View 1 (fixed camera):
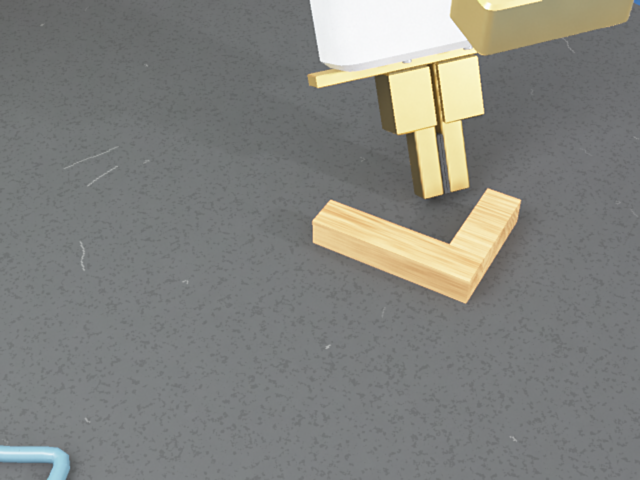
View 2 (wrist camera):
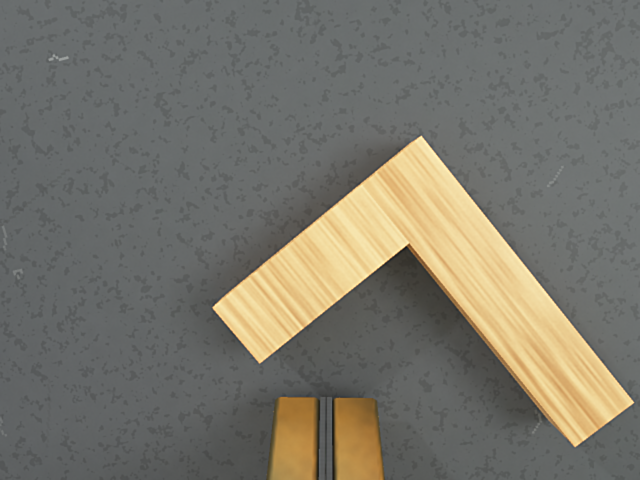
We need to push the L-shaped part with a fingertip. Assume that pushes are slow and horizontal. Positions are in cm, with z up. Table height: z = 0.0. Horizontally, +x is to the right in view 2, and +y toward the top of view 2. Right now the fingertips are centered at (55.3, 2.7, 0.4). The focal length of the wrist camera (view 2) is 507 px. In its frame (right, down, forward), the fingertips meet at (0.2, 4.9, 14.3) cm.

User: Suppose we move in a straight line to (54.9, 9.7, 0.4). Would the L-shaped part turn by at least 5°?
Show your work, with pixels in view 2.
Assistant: The push goes from (325, 413) to (310, 161).
In view 2, it goes mostly up.
The center of mass is at (425, 283).
The push's line passes left of the center of mass.
Pushing up, left of the center of mass, turns it clockwise.
Answer: Yes.

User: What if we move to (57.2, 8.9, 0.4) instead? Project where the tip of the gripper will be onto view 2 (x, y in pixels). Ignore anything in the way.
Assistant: (394, 190)
